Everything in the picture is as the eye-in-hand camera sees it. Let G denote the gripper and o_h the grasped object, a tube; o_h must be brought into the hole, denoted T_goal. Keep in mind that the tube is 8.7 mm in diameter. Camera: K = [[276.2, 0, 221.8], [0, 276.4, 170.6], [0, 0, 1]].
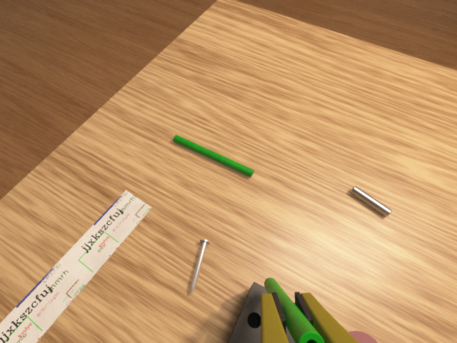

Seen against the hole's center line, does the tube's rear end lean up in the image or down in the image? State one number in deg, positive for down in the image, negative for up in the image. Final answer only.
20
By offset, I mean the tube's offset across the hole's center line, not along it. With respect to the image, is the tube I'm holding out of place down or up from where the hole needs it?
up
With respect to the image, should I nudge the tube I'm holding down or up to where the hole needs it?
down
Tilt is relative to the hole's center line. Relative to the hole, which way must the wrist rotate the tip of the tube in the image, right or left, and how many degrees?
Left, 2 degrees
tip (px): (270, 284)
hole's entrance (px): (254, 320)
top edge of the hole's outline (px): (254, 312)
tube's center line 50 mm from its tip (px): (284, 304)
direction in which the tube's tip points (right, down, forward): [0.03, 0.19, 0.98]
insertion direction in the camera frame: [-0.01, 0.51, 0.86]
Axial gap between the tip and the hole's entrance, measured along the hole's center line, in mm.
Hard to tell from nearly end-on: probably 2 to 25 mm. A look from the side would help.
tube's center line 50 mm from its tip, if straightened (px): (285, 269)
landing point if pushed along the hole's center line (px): (265, 288)
